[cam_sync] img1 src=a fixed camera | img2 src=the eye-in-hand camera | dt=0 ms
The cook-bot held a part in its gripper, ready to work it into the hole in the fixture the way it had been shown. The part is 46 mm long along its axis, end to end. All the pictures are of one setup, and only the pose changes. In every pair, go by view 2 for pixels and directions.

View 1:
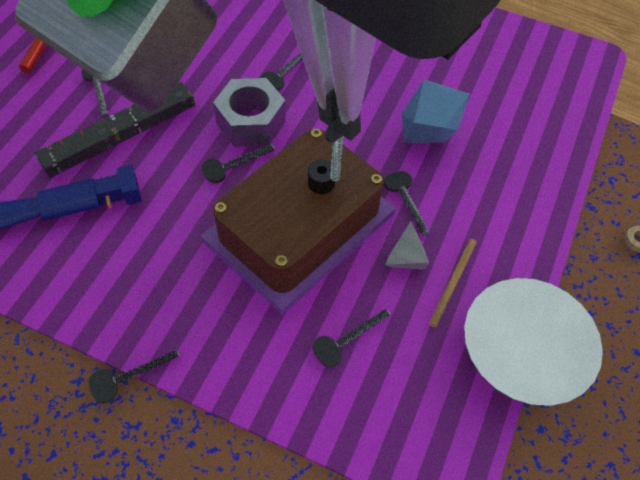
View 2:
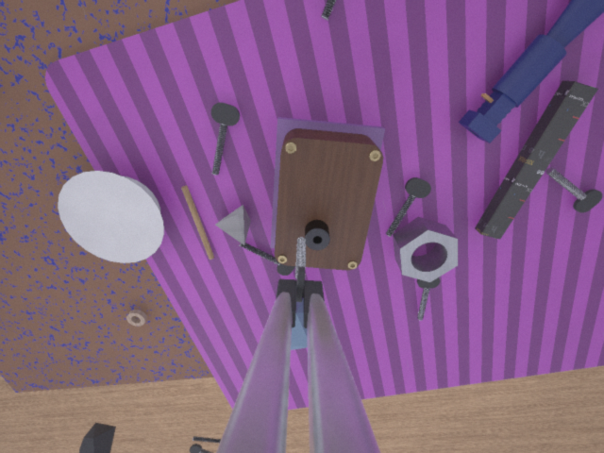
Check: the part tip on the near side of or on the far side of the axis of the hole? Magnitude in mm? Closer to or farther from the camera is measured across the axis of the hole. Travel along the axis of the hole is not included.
1.2 mm to the near side
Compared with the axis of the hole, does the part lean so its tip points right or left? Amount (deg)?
0°
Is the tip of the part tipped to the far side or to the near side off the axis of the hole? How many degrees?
0°
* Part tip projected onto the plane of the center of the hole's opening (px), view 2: [301, 238]

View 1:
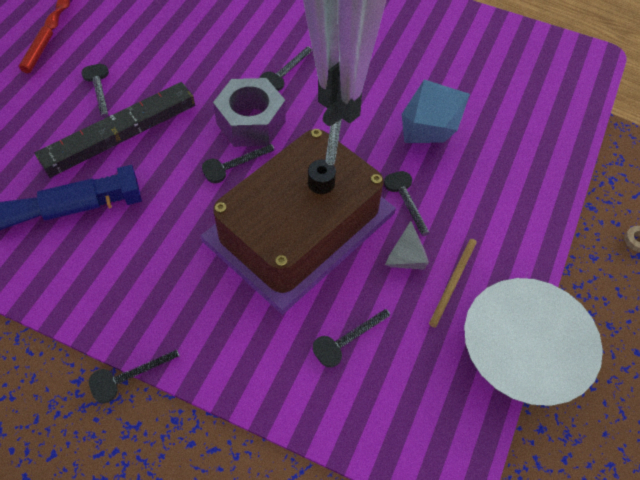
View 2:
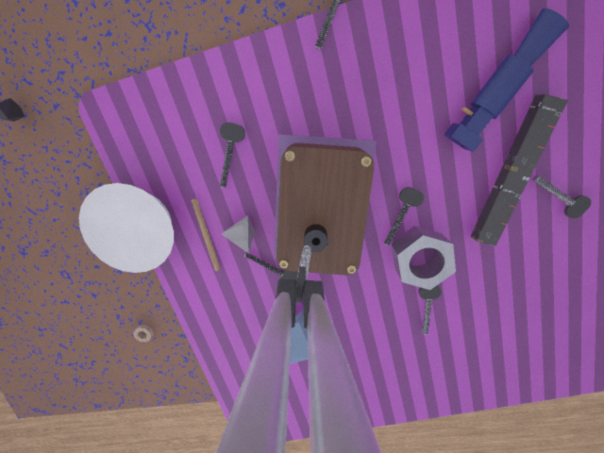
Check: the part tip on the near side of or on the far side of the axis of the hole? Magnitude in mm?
0.2 mm to the near side
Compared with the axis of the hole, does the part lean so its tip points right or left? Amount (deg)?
4° right
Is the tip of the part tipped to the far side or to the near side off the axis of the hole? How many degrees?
0°
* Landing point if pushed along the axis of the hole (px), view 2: [307, 241]

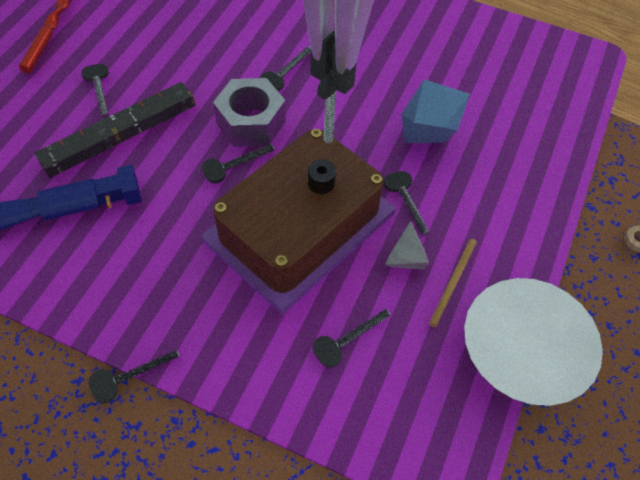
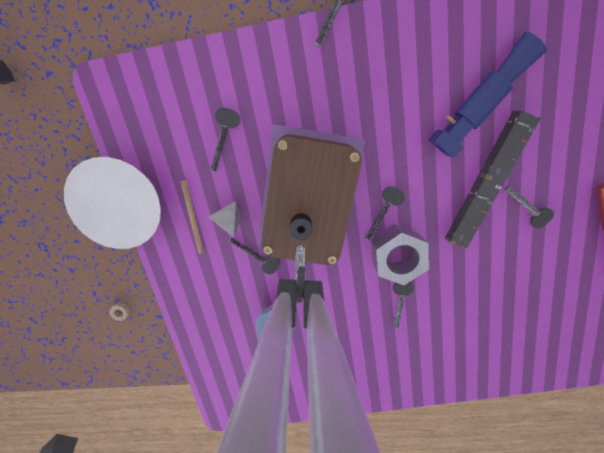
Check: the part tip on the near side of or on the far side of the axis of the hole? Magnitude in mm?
4.2 mm to the far side
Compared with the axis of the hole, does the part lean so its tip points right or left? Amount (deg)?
0°
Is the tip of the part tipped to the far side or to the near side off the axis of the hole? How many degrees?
0°
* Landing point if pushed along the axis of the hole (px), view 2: [300, 235]
